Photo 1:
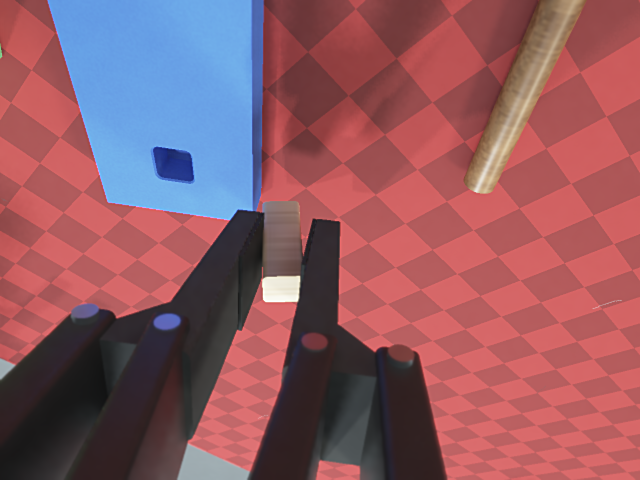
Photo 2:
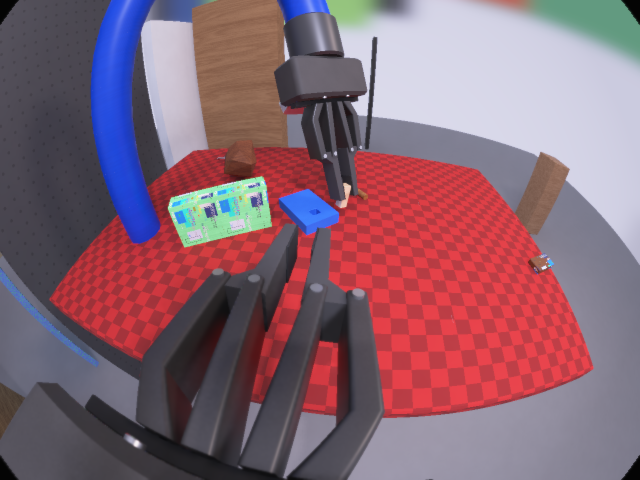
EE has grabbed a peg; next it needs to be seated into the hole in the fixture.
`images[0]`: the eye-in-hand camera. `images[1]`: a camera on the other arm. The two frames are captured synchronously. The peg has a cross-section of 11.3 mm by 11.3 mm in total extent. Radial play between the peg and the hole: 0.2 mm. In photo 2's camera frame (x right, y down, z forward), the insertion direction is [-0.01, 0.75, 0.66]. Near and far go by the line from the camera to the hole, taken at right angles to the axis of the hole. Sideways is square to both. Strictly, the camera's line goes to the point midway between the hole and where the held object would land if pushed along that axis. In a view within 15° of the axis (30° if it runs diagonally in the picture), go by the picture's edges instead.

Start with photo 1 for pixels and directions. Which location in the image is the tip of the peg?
(280, 214)
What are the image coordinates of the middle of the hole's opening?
(173, 165)
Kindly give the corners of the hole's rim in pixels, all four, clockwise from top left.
(151, 146), (190, 152), (194, 183), (157, 177)
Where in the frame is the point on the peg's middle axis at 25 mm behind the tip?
(283, 276)
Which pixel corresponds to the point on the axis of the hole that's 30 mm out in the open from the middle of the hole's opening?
(136, 234)
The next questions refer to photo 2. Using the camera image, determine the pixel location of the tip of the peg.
(340, 205)
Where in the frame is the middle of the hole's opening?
(314, 211)
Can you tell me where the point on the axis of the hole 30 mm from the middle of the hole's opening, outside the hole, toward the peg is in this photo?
(314, 191)
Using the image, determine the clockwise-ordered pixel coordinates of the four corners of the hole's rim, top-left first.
(308, 210), (316, 208), (321, 212), (313, 215)
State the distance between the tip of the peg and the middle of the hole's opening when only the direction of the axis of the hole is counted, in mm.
3.3 mm
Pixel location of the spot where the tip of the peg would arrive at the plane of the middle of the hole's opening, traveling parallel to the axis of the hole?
(340, 207)
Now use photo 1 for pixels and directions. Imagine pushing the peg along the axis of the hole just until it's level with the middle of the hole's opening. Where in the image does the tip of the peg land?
(282, 207)
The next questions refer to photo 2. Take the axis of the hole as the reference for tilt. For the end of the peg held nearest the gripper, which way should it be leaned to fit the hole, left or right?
left
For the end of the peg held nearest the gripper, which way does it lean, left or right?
right
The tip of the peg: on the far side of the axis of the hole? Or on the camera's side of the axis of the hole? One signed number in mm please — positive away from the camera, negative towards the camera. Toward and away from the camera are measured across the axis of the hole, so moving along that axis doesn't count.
11.9
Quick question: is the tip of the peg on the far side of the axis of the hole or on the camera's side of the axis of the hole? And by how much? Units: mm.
Far side, 11.9 mm
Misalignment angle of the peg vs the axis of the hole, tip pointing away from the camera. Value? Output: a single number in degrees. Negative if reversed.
-6
